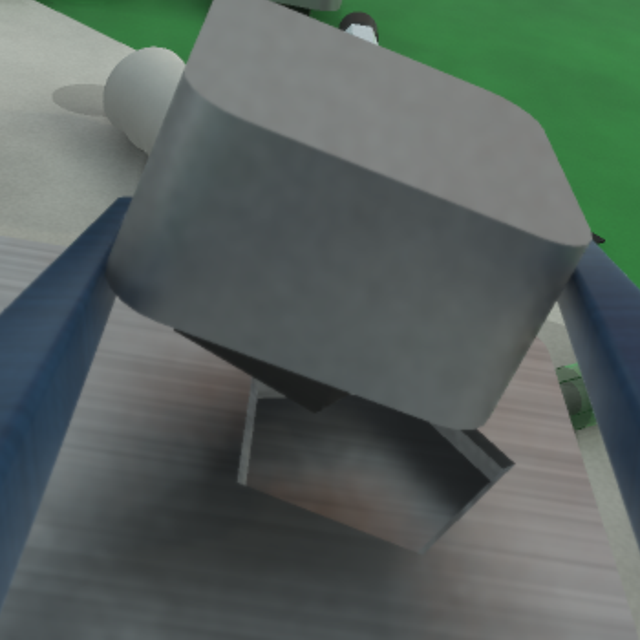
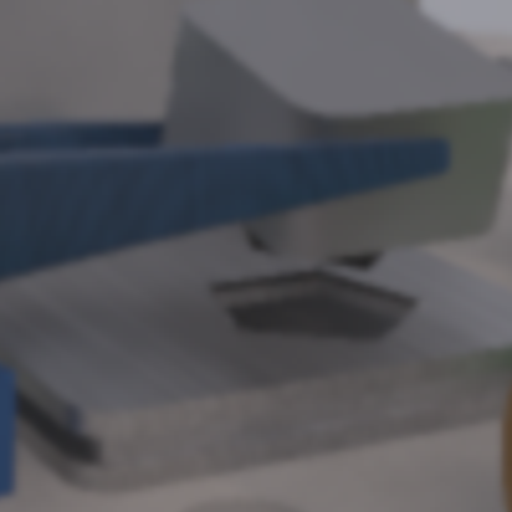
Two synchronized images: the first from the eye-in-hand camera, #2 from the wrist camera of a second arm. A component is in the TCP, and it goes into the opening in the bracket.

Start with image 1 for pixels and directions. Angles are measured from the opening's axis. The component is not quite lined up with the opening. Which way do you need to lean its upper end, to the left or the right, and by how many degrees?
To the left, 13°
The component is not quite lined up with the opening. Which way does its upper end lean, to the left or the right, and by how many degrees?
To the right, 13°
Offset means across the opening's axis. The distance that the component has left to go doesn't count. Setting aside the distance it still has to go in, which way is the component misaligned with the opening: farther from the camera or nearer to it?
Farther
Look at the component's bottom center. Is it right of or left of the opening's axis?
left
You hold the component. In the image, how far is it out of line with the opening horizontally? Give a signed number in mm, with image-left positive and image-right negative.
+12.6 mm
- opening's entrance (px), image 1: (367, 440)
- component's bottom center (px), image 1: (281, 324)
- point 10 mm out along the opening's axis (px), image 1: (383, 367)
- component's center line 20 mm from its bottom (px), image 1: (348, 184)
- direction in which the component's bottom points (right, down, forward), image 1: [-0.39, 0.86, 0.32]
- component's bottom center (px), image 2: (315, 223)
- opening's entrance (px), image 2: (312, 304)
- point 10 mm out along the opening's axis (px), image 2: (316, 241)
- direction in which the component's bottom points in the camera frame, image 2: [-0.11, 0.89, 0.44]
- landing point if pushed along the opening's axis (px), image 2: (312, 275)
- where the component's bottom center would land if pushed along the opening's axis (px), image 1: (270, 384)
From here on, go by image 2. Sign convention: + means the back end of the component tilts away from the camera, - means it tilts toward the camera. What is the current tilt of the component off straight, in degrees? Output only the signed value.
-11
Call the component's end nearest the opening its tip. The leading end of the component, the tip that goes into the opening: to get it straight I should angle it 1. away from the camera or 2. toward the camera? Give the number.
2
